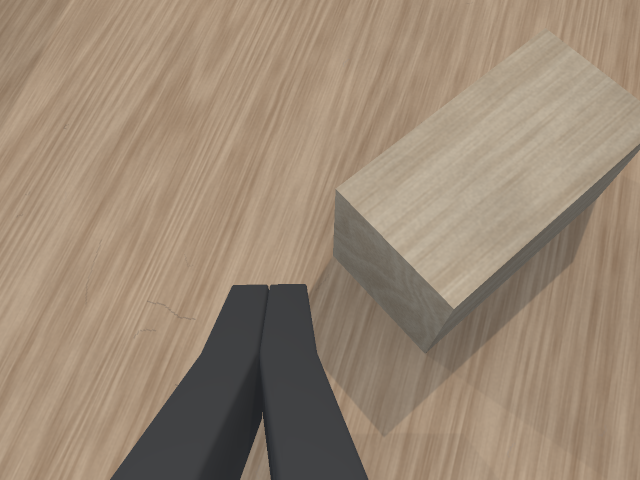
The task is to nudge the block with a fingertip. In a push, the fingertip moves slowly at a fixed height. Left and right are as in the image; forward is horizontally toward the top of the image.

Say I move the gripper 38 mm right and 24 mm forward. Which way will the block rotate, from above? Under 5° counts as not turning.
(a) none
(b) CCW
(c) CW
a

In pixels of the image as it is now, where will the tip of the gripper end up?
(446, 208)

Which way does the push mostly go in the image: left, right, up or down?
right

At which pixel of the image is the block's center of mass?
(483, 194)

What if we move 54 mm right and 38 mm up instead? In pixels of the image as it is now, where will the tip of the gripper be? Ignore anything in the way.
(621, 239)

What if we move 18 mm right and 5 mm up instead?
(358, 307)
